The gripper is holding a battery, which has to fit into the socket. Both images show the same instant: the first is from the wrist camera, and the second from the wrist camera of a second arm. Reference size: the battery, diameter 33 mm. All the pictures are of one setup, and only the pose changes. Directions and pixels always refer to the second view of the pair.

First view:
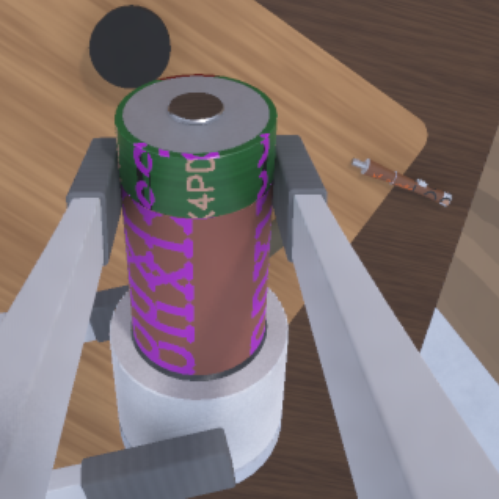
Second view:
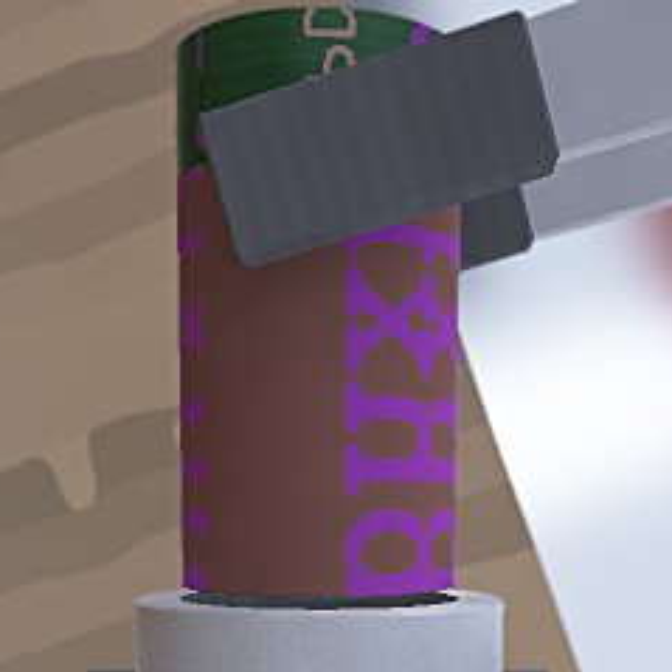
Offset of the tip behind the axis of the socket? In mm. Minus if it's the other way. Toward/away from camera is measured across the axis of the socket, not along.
0.0
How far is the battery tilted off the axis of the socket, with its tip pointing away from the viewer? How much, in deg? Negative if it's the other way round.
0

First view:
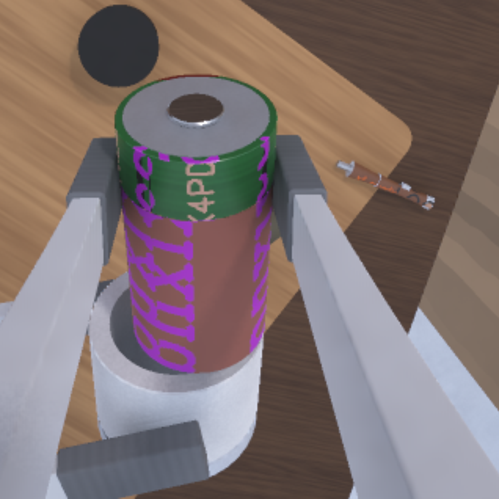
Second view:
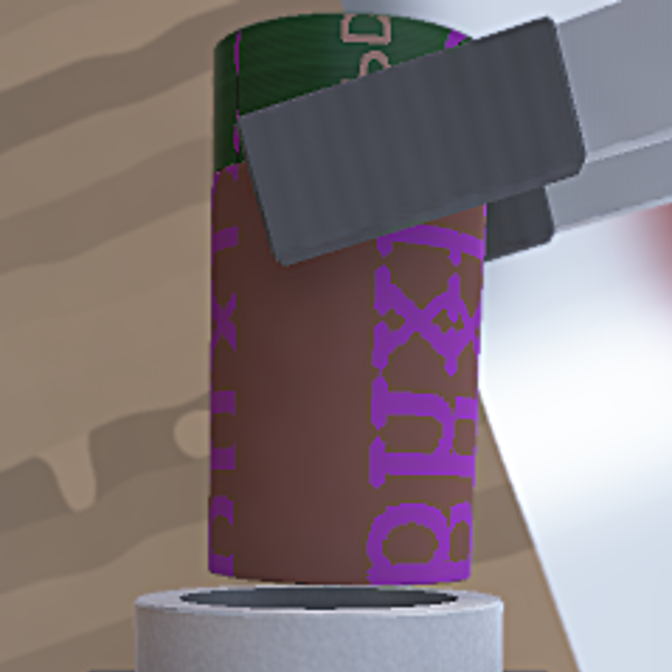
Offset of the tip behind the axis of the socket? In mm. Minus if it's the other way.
5.4
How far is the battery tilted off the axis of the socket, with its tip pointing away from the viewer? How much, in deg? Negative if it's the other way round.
1

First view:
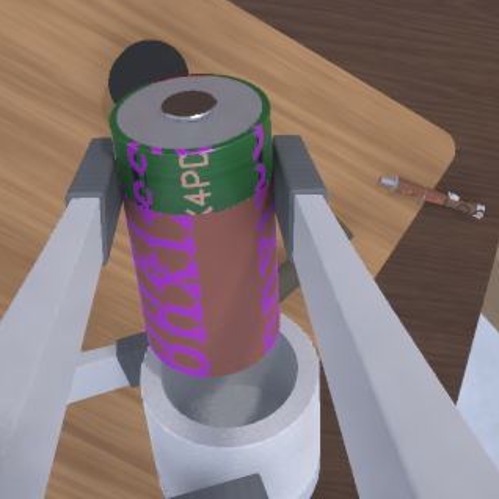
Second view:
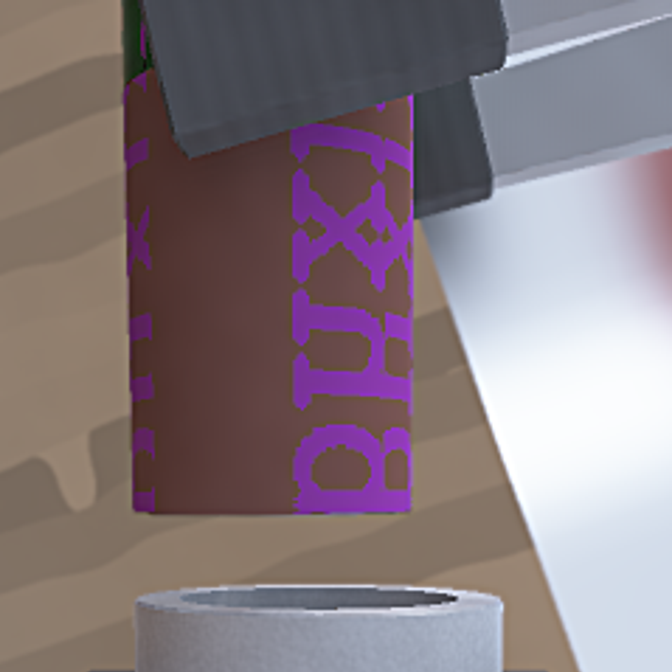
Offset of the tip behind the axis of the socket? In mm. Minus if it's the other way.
-2.3
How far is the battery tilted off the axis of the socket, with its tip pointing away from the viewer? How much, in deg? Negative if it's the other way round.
0

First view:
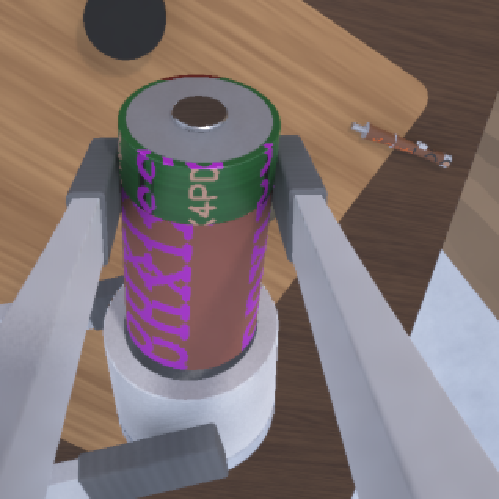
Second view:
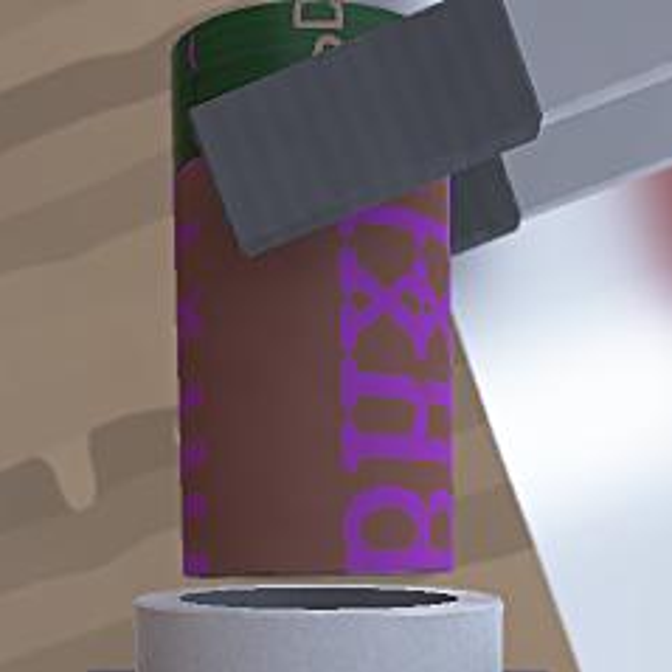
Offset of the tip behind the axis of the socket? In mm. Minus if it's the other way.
0.3
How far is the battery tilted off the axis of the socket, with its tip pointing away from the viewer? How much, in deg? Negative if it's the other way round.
-4
